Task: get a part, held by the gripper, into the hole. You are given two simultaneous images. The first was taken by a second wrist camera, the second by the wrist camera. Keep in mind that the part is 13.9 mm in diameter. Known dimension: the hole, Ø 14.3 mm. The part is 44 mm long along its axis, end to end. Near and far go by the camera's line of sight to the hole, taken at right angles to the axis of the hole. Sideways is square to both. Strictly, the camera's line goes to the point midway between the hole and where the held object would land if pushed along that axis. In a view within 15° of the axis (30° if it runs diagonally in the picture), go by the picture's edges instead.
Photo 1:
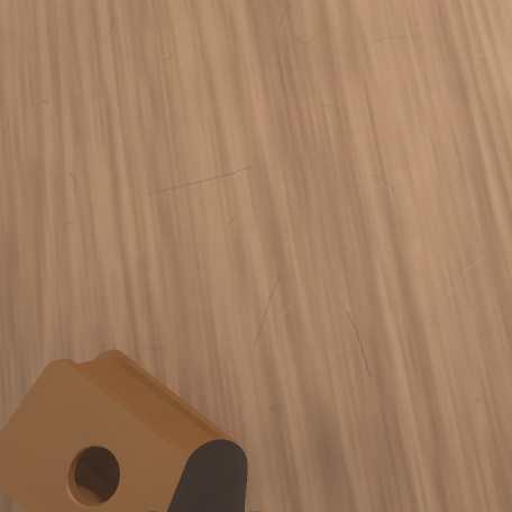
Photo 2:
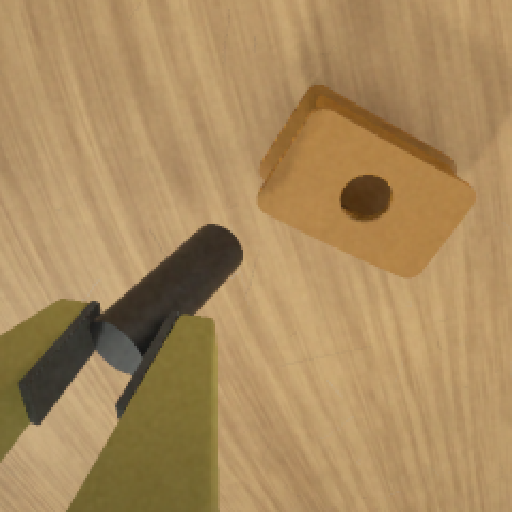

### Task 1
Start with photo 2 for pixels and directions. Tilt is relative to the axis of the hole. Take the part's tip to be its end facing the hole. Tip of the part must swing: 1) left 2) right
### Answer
1
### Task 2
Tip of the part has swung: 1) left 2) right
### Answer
2
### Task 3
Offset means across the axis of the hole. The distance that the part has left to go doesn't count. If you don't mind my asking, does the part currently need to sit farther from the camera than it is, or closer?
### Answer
closer
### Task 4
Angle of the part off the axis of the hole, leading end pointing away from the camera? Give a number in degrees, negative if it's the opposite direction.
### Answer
+1
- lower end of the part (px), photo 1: x=216, y=471
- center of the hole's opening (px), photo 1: x=92, y=476
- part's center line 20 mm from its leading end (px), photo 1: x=208, y=505
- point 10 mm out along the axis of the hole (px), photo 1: x=62, y=491
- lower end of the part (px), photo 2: x=219, y=247
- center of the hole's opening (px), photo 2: x=367, y=198
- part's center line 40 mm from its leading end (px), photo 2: x=125, y=338
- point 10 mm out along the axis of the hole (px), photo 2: x=372, y=217
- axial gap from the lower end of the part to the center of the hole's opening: 12 mm
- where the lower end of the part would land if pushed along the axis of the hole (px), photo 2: x=223, y=223
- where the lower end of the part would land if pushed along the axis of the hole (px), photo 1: x=240, y=454
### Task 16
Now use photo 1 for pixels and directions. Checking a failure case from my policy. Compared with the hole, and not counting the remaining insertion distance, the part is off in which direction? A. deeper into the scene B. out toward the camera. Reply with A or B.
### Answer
B
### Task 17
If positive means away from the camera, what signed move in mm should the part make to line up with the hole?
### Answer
+38 mm
